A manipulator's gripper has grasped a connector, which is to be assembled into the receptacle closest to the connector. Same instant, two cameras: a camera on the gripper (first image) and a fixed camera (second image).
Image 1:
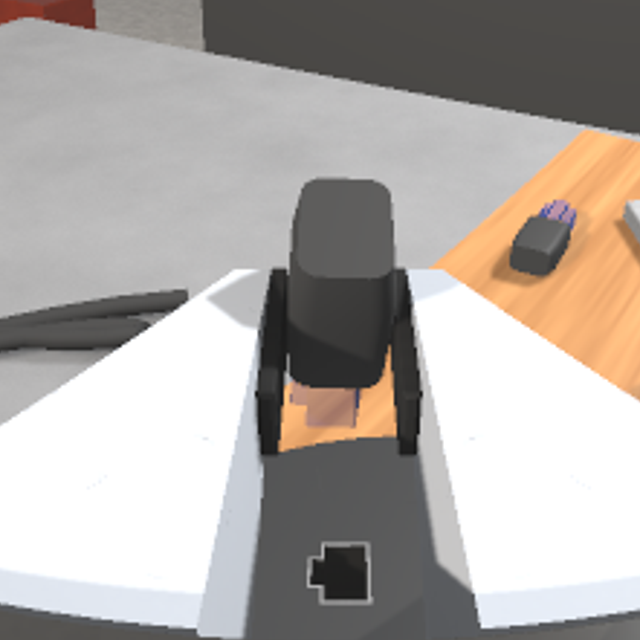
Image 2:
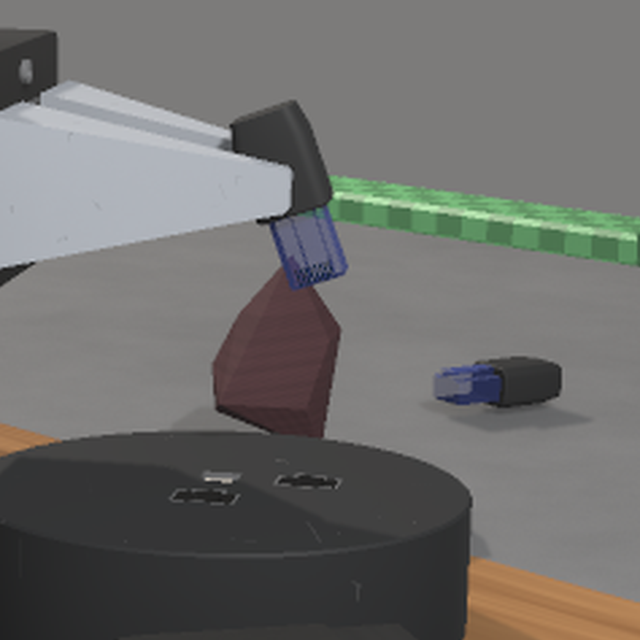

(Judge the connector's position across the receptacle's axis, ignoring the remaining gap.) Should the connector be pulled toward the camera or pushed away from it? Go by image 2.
pulled
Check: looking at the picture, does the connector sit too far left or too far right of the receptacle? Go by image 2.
Too far right
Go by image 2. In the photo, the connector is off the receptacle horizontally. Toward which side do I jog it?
The left side
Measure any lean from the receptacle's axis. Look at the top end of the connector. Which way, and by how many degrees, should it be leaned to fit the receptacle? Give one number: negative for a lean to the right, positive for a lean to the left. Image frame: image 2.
-20°
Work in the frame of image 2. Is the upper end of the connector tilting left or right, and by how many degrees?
Left, 20 degrees
